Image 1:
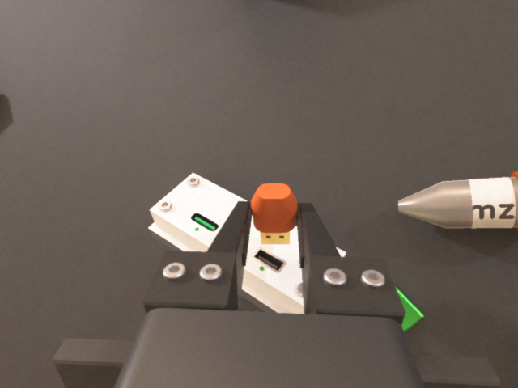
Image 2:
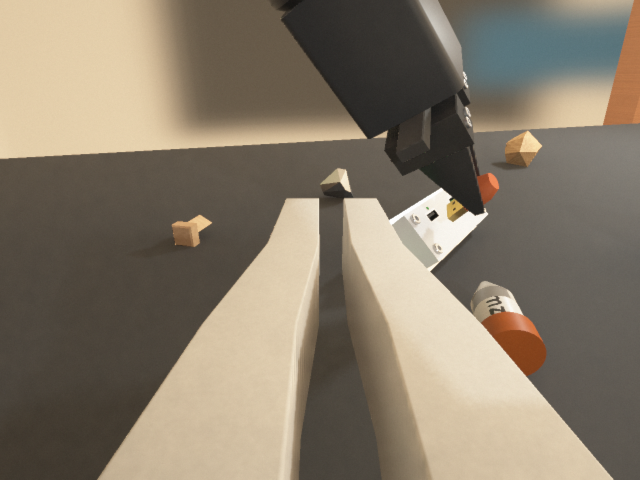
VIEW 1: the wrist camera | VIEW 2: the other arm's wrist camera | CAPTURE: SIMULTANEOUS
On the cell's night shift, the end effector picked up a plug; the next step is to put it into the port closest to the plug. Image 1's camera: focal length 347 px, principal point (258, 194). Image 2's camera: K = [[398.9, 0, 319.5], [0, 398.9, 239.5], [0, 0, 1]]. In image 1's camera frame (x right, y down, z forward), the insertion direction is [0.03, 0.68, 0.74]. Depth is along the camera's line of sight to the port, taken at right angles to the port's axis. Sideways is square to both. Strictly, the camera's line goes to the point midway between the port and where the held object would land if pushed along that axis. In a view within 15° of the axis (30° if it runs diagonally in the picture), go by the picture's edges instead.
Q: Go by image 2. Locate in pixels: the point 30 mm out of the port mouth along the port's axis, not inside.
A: (474, 185)
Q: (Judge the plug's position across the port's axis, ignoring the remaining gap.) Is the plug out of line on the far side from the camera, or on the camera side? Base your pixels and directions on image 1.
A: On the far side from the camera, 4 mm.
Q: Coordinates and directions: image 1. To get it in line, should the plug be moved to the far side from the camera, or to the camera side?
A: To the camera side, 4 mm.
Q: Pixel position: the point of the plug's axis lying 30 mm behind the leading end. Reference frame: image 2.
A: (492, 181)
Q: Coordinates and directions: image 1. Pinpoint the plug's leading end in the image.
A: (275, 240)
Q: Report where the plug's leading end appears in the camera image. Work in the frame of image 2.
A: (449, 213)
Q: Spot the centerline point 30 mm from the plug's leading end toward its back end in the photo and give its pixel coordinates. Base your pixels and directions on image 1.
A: (273, 191)
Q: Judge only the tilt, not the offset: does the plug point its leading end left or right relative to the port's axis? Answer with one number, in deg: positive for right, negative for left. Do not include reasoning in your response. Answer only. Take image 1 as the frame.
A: 1
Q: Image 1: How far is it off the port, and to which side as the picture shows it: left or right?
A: 3 mm to the right
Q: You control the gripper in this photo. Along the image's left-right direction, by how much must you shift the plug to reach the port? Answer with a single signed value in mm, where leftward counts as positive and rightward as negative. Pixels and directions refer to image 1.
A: +3 mm
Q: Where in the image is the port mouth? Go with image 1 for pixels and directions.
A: (268, 259)
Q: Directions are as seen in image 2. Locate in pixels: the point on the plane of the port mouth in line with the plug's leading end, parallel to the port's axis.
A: (437, 222)
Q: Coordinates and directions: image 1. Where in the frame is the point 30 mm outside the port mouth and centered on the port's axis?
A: (267, 215)
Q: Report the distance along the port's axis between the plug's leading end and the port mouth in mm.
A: 9 mm
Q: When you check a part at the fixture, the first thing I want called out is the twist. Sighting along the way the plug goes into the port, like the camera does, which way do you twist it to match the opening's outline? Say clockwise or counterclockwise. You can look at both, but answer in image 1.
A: clockwise
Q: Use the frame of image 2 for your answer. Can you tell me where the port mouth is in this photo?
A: (432, 215)
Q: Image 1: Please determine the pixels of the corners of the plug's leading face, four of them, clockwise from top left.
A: (261, 235), (289, 235), (290, 244), (260, 244)
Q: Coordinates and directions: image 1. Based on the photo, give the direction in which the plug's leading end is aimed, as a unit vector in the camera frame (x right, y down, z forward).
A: [0.06, 0.67, 0.74]
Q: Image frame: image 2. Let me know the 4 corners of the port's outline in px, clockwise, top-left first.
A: (426, 215), (434, 209), (439, 215), (431, 221)
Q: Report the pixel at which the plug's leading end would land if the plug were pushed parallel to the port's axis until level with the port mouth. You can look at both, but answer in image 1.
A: (275, 252)
